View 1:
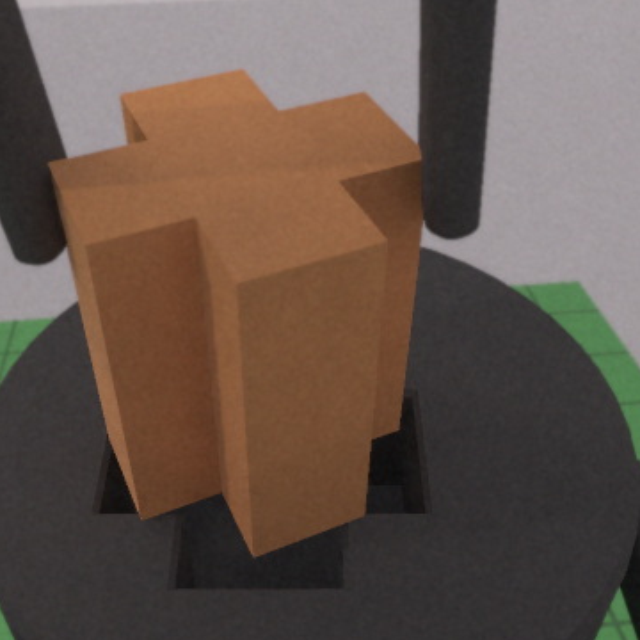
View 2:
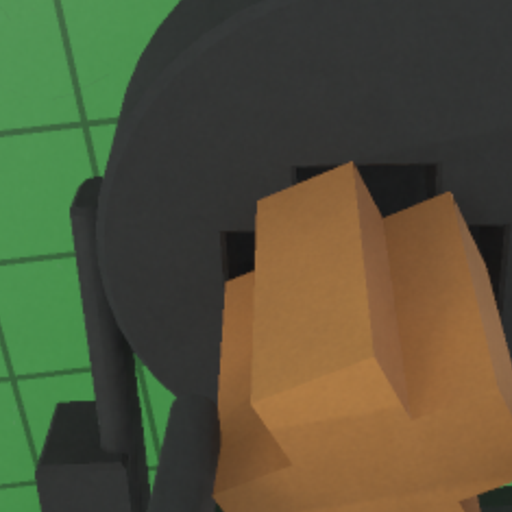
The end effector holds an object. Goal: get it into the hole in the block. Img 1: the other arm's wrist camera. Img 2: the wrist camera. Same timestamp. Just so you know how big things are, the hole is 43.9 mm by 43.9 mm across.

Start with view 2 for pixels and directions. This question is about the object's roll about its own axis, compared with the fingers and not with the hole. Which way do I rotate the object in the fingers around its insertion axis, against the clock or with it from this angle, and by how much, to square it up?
With the clock, 24°
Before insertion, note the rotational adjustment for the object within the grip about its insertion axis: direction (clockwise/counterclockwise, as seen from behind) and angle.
Clockwise, 24°
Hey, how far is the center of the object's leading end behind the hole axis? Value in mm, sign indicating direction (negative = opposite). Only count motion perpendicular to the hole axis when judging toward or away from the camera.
-3
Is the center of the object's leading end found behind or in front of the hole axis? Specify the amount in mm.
In front, 3 mm
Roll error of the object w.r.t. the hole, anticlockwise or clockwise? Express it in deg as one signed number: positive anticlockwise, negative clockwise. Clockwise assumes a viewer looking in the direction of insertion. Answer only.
24
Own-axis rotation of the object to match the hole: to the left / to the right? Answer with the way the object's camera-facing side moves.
Right
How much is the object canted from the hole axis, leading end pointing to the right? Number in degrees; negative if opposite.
0
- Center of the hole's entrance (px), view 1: (264, 448)
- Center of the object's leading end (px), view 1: (254, 433)
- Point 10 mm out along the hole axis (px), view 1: (262, 400)
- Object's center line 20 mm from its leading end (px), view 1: (249, 331)
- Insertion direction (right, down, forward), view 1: [0.00, 0.71, 0.70]
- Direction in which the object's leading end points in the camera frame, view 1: [0.00, 0.71, 0.70]
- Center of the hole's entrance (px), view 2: (366, 286)
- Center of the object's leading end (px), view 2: (356, 274)
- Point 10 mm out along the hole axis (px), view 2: (370, 324)
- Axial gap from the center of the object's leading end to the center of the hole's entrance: 0 mm
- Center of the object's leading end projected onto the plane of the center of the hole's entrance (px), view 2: (356, 273)
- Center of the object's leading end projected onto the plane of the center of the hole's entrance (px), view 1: (254, 434)
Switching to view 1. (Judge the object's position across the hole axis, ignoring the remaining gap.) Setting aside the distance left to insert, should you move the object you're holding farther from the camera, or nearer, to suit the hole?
Nearer
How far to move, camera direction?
3 mm toward the camera.
